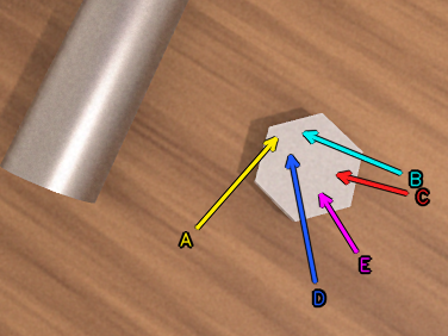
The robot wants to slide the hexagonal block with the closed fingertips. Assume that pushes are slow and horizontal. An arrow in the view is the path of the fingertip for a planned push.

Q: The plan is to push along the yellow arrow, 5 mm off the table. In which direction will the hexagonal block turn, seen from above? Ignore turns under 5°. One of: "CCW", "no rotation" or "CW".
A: CW
